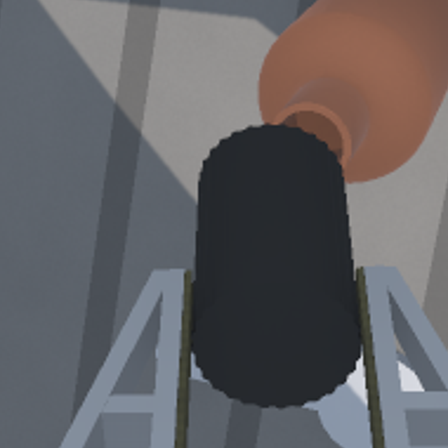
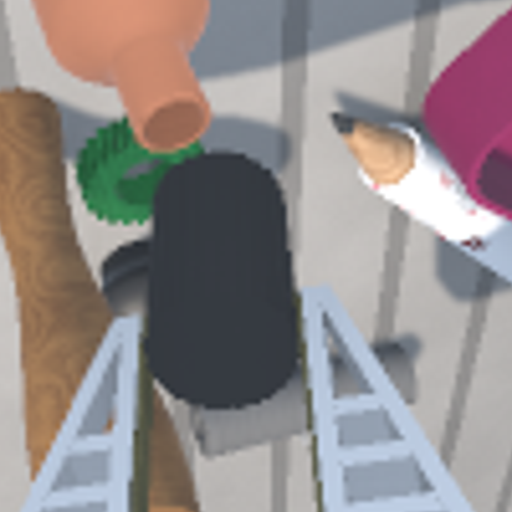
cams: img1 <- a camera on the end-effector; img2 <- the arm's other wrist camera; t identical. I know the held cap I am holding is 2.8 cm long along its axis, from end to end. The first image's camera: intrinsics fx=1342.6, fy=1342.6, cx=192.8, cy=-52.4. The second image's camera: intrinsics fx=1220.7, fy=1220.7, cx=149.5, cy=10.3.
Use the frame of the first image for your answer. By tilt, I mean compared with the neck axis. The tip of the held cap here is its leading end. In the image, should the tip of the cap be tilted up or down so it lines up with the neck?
down

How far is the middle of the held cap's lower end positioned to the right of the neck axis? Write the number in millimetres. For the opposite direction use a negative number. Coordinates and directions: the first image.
-1.1
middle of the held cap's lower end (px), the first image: (271, 183)
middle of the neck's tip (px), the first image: (308, 144)
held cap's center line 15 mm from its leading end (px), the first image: (273, 264)
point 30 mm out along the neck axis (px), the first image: (250, 224)
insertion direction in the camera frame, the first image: [0.30, -0.16, 0.94]
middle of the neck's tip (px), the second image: (174, 125)
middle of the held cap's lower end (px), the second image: (218, 205)
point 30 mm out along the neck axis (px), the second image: (246, 292)
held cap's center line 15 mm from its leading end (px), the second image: (220, 279)
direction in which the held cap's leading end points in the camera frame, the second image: [0.03, -0.47, 0.88]
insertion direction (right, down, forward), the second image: [-0.29, -0.64, 0.71]
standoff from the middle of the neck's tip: 16.0 mm
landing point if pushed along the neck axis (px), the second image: (181, 122)
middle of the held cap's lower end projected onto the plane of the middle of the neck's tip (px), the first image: (300, 144)

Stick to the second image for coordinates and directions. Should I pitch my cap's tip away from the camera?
No.

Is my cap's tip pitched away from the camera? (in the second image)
Yes.

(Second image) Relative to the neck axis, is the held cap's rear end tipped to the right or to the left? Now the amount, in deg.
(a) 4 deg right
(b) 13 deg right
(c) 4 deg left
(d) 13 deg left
d

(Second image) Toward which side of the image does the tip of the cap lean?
Right

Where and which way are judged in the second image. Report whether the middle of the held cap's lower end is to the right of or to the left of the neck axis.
right
